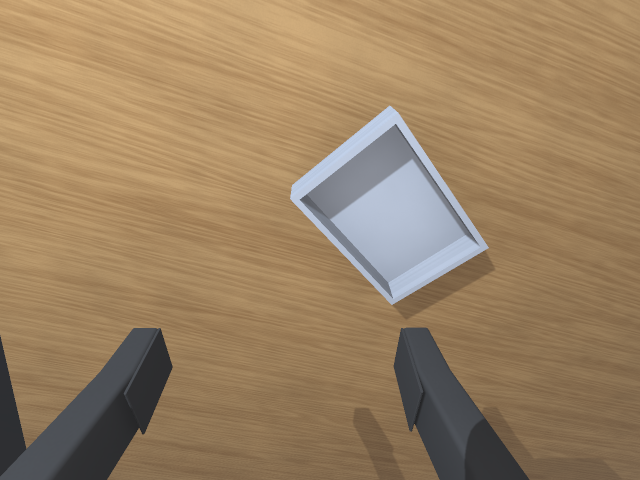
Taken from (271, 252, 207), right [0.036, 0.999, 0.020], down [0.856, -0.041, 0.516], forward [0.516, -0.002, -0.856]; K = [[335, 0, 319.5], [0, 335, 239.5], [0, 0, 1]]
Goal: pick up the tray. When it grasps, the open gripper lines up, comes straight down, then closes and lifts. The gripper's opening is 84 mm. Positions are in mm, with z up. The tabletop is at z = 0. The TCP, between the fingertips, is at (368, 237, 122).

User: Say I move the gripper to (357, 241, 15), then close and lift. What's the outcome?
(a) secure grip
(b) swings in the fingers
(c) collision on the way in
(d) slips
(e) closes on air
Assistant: a

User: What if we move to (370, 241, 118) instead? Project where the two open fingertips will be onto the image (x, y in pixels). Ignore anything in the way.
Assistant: (182, 345) and (404, 344)

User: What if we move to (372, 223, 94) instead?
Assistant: (160, 306) and (351, 306)

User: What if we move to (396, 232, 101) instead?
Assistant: (189, 355) and (371, 354)

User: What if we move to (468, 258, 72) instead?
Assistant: (270, 392) and (399, 392)
